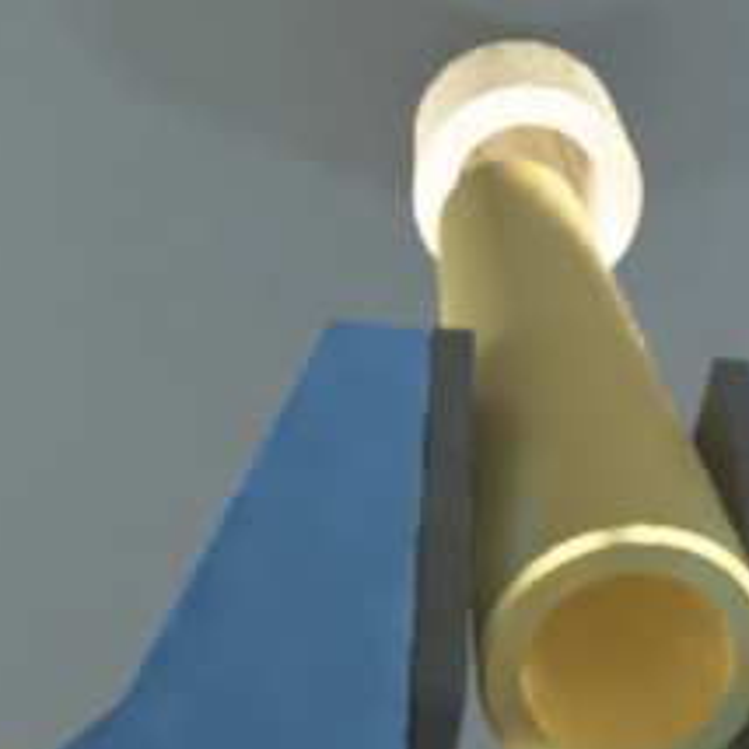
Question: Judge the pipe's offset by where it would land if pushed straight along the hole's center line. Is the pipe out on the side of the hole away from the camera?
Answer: No

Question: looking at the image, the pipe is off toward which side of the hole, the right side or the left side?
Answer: the left side

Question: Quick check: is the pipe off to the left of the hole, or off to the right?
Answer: It's off to the left.

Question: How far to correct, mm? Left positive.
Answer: -2.4 mm

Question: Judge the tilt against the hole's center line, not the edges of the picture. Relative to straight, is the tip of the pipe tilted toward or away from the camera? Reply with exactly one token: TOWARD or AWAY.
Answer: AWAY

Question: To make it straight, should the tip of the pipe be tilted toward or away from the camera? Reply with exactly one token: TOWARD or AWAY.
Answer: TOWARD

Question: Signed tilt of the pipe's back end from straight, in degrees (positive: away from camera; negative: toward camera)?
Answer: -5°

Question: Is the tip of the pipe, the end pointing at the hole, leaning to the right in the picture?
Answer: No

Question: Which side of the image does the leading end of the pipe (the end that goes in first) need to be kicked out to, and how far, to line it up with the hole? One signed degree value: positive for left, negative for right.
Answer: -2°
